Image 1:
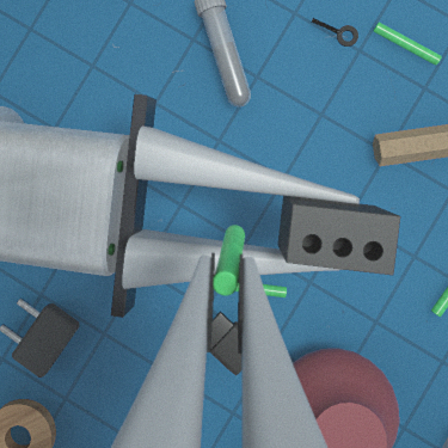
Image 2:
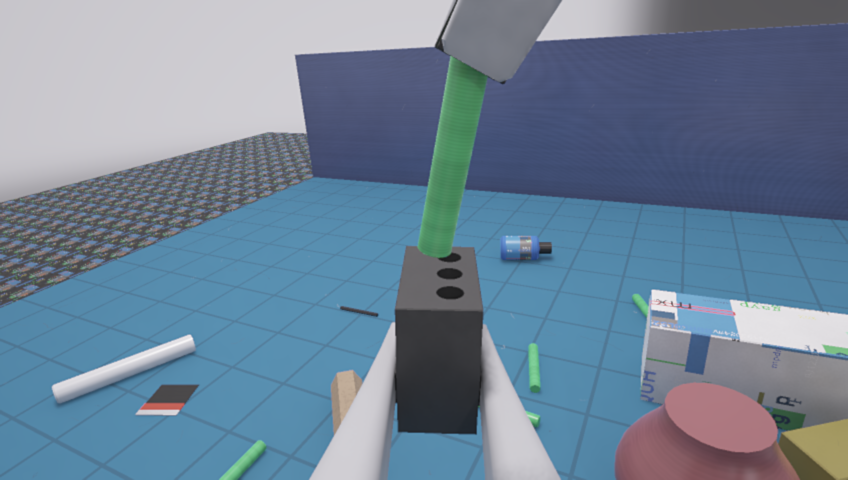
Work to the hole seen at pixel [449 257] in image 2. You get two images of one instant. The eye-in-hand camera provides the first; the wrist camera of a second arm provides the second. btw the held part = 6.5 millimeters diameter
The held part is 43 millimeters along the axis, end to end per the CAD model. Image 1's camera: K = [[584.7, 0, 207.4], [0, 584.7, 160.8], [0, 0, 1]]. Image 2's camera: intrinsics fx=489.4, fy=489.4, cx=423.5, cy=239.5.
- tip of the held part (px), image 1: x=235, y=234
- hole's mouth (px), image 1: x=373, y=251
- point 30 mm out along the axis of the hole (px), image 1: x=395, y=267
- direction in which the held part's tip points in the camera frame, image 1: [0.11, -0.18, 0.98]
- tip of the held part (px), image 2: x=434, y=250
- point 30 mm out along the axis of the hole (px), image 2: x=451, y=161
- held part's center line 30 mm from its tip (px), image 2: x=464, y=90
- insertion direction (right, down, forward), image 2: [0.00, 0.92, 0.38]
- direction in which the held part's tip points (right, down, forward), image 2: [-0.16, 0.89, 0.43]
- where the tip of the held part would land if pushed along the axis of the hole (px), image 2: x=432, y=359
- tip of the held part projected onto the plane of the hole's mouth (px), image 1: x=234, y=224
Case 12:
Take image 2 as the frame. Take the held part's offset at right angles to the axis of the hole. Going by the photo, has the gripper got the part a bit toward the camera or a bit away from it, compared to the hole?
A bit toward the camera, 52 mm.
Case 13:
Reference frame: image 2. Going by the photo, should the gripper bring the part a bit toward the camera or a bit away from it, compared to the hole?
A bit away from the camera, 52 mm.
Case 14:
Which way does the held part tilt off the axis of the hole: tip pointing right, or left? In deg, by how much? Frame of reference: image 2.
left, 9°
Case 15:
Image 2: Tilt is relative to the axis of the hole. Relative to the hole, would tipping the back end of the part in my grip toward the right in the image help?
No
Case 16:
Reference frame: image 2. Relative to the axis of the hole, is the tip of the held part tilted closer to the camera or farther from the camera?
farther
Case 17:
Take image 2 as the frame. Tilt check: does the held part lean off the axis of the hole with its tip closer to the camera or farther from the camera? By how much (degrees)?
farther, 3°
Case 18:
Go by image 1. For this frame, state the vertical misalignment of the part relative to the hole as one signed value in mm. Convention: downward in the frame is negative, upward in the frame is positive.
+10 mm
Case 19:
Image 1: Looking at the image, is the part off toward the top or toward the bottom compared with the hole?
It's off toward the top of the image.
